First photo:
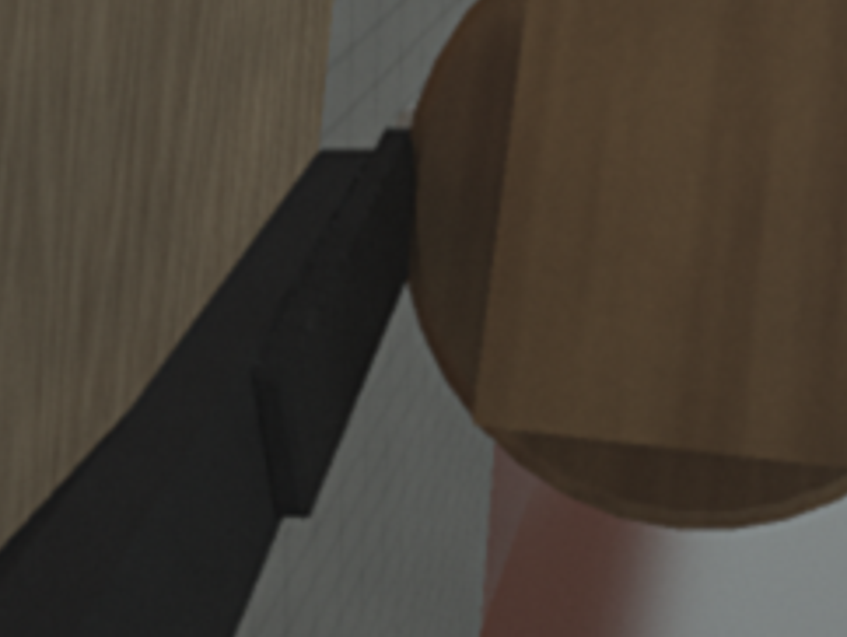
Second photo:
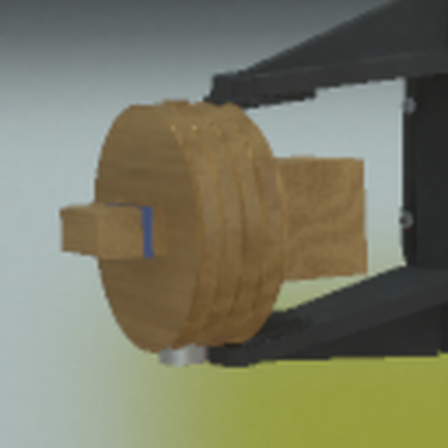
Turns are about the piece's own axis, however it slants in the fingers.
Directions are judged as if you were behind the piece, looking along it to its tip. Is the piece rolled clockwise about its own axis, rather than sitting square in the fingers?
Yes

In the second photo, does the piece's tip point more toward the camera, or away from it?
Toward
